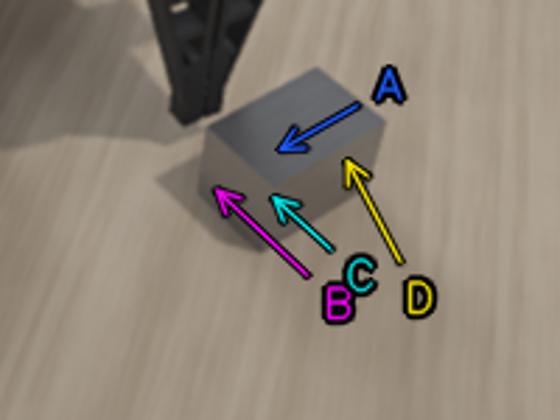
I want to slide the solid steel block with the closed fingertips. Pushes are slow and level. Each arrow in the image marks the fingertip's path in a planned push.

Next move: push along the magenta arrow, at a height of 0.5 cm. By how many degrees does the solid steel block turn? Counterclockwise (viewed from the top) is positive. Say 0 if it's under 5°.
-46
